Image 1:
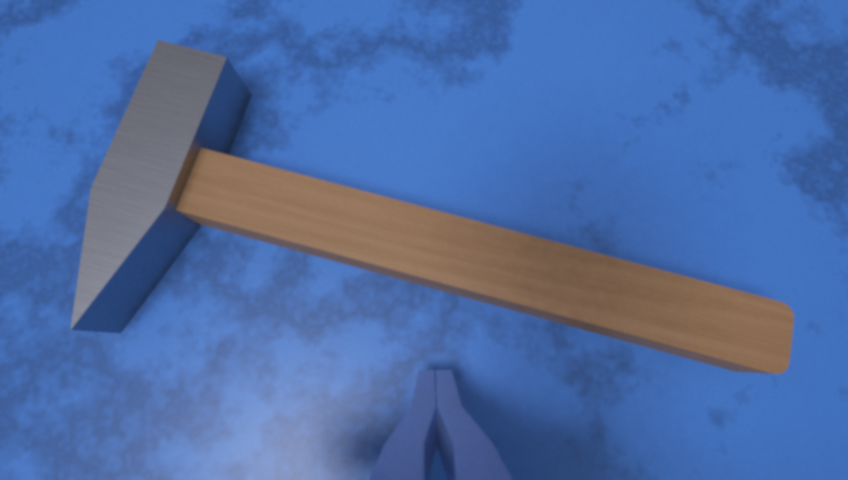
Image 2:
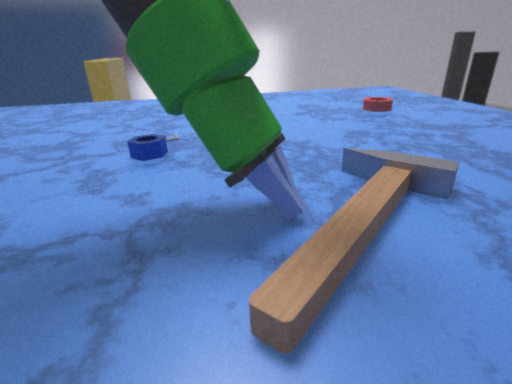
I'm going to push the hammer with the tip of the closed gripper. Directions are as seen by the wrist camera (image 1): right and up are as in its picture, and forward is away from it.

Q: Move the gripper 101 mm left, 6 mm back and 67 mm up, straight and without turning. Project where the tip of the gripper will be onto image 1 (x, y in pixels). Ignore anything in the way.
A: (107, 177)

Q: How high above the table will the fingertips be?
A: 26 mm

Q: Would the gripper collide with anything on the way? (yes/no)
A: yes
